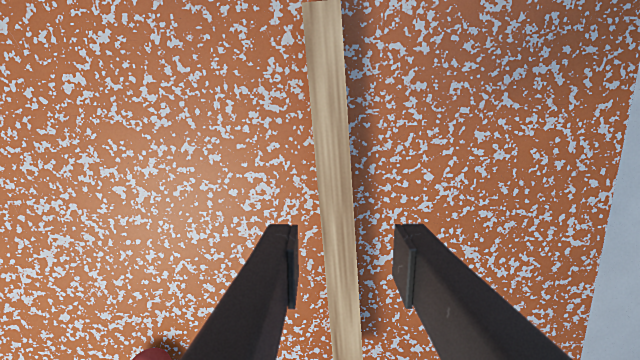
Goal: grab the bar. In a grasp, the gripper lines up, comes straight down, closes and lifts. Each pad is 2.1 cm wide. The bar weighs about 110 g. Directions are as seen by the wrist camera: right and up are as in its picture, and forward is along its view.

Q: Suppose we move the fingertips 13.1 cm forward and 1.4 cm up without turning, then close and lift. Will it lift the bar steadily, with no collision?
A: Yes.

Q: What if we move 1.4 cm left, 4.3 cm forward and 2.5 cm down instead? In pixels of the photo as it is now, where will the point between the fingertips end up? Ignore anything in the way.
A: (311, 282)

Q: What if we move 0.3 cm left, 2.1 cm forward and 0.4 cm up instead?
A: (334, 230)

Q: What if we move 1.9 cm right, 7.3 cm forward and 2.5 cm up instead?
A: (368, 181)

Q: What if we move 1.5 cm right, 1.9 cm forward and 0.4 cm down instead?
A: (377, 249)

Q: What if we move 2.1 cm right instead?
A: (403, 250)

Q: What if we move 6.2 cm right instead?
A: (513, 250)

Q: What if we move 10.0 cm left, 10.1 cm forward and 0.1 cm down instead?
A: (184, 220)

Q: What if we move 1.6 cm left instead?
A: (303, 250)
